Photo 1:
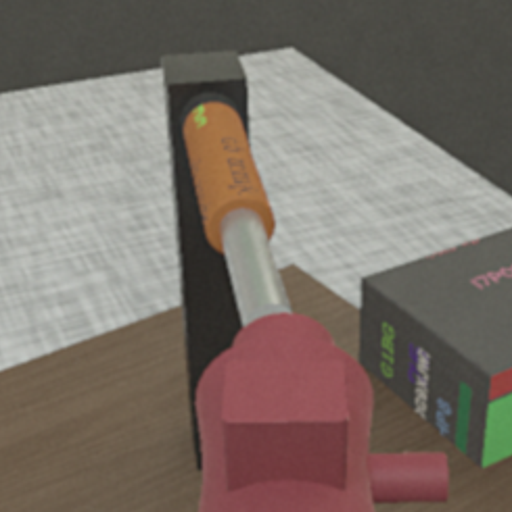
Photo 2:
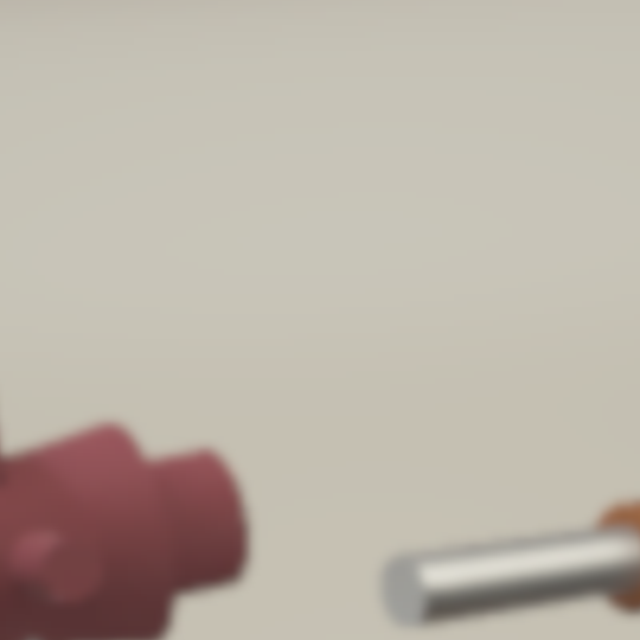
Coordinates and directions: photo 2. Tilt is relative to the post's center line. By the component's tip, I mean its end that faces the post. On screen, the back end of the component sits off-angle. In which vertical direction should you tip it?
Up
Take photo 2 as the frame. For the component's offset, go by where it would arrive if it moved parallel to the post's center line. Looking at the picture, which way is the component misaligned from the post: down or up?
Up
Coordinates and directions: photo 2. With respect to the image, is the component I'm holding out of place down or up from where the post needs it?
up
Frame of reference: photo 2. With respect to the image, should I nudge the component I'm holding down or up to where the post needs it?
down
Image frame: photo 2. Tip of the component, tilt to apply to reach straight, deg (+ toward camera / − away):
-10°
